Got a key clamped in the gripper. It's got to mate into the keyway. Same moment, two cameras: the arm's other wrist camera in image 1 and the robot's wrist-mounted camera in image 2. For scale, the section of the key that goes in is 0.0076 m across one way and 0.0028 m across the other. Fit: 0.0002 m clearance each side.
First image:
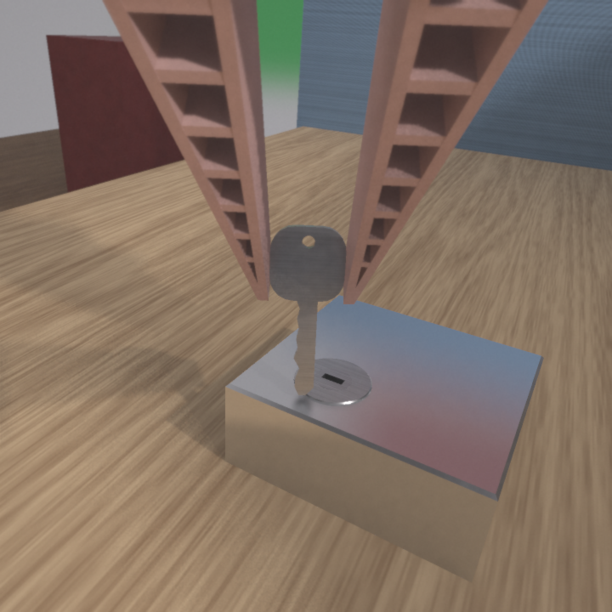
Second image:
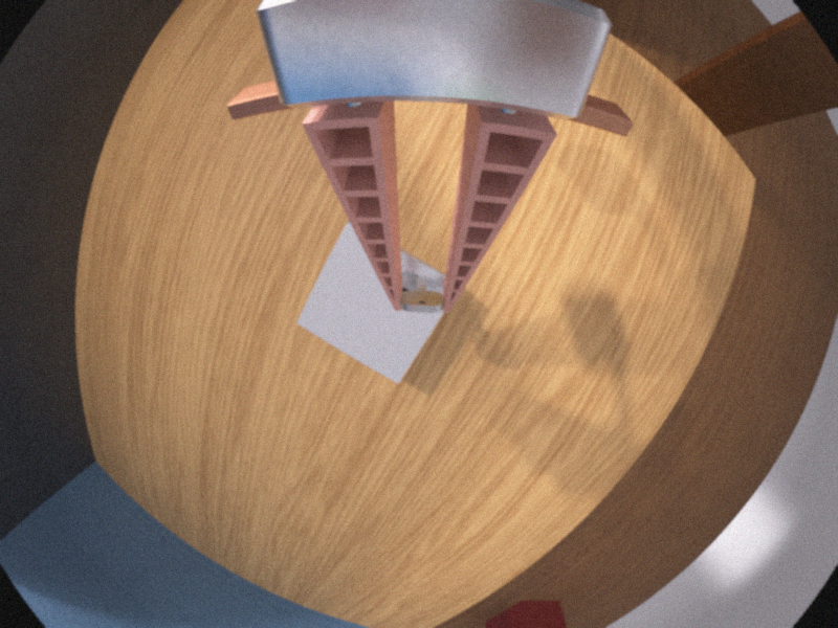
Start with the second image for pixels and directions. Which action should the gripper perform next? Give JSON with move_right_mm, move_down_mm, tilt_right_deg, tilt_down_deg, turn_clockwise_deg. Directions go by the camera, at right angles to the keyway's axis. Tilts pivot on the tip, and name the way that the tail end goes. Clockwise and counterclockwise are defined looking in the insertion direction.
{"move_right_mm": -11.4, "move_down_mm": 10.0, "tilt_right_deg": -1, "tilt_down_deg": -11, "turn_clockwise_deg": 28}
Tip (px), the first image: (301, 393)
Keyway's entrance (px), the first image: (333, 379)
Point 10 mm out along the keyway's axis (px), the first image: (335, 355)
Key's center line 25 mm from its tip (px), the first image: (304, 323)
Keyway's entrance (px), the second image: (407, 291)
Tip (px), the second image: (423, 277)
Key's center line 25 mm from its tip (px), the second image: (422, 289)
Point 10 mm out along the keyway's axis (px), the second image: (405, 293)
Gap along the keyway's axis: 0.5 mm
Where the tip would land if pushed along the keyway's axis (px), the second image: (423, 277)
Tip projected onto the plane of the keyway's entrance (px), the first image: (301, 394)
